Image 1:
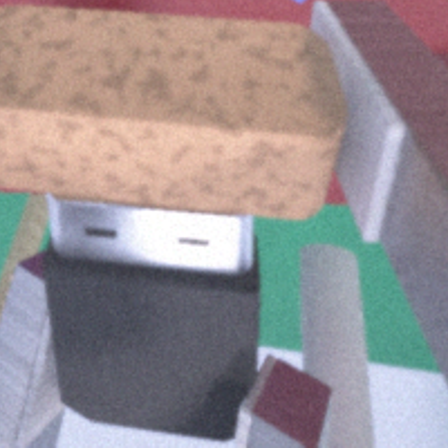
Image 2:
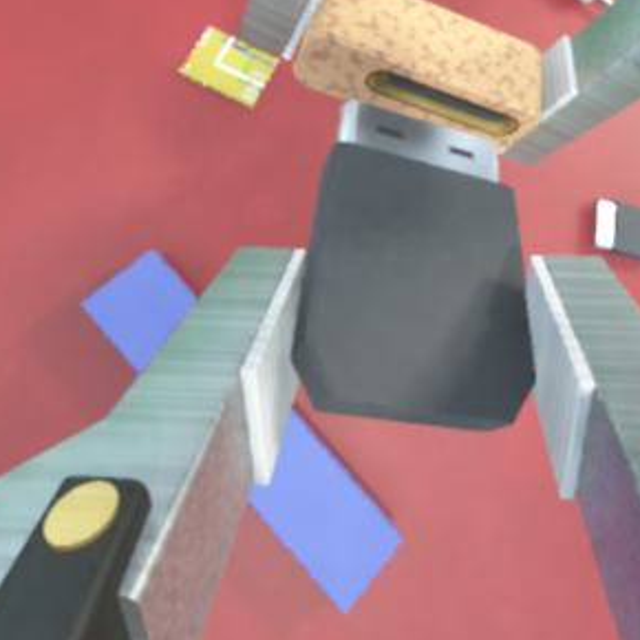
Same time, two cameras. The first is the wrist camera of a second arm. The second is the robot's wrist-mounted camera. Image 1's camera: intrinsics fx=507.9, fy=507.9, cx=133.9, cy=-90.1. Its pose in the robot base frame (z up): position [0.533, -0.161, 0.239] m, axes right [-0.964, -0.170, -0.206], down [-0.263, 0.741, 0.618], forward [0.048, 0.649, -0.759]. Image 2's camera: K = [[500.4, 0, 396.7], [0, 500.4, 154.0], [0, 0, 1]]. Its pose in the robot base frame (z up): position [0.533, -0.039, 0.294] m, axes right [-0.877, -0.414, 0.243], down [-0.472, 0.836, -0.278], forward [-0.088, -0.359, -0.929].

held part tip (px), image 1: (147, 190)
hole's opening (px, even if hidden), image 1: (178, 157)
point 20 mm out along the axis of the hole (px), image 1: (175, 234)
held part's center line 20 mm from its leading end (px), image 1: (152, 285)
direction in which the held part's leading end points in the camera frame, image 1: [-0.05, -0.95, -0.30]
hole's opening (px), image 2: (444, 105)
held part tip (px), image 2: (419, 130)
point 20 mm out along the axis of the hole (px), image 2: (432, 193)
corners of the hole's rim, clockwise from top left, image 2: (376, 67), (522, 122), (504, 137), (364, 87)
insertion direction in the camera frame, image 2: [0.16, -0.87, 0.48]
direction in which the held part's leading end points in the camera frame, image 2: [0.04, -0.78, 0.62]
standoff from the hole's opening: 8 mm
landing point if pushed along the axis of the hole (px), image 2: (425, 96)
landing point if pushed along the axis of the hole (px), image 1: (147, 157)
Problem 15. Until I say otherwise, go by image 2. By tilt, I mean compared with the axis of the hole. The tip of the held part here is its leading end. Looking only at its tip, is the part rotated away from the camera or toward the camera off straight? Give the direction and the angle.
Away from the camera, 10°
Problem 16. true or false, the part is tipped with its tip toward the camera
false
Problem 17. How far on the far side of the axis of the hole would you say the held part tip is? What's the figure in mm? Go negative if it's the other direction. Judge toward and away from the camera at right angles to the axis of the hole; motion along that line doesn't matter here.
-2
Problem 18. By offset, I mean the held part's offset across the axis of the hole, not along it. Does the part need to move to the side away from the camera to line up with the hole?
Yes
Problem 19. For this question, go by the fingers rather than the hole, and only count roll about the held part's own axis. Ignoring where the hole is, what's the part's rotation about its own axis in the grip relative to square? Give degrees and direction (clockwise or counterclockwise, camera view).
23° clockwise
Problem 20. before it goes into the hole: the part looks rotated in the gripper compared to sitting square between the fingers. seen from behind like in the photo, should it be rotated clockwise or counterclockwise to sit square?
counterclockwise
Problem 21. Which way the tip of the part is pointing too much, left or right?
It points too much to the left.
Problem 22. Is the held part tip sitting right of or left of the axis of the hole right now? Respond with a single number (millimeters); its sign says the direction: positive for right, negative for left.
-4
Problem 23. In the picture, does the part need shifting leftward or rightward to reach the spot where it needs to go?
It needs shifting rightward.
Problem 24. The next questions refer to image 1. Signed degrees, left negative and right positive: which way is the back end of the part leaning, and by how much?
+2°
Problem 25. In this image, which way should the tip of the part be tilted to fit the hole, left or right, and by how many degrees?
Right, 2 degrees
